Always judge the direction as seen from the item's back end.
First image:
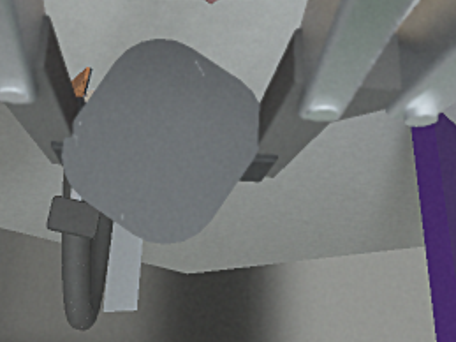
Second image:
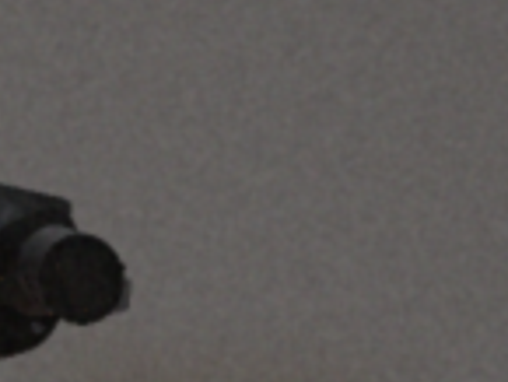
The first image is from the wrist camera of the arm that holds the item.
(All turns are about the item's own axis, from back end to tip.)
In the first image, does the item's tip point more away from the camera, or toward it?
Away

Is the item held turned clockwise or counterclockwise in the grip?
Clockwise
